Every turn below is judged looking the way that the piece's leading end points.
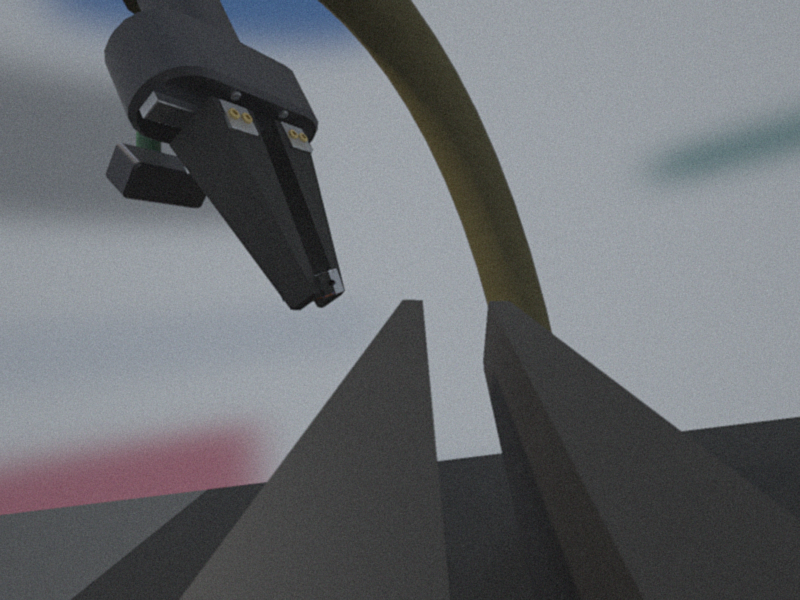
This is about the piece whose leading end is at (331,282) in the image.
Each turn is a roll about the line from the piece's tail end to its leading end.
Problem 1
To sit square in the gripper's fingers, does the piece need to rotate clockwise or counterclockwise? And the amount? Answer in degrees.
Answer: counterclockwise, 11.5°
